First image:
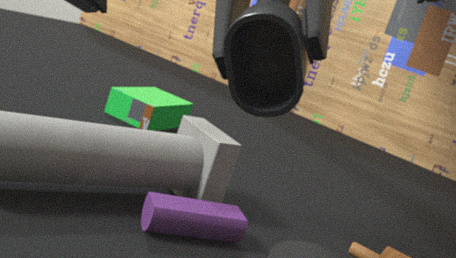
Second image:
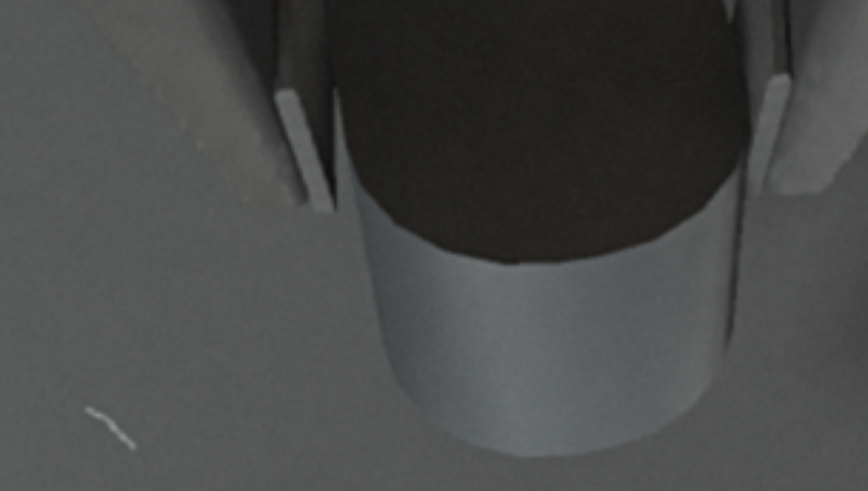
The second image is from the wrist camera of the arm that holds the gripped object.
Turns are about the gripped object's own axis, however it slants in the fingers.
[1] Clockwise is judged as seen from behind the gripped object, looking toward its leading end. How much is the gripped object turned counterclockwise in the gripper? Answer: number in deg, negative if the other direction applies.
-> 8
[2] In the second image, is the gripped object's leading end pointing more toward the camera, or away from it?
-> away
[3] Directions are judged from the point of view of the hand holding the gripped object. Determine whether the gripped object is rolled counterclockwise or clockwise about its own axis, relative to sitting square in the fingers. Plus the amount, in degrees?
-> counterclockwise, 8 degrees
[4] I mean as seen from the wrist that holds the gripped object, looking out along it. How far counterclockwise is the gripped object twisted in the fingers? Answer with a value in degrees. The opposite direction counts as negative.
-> 8
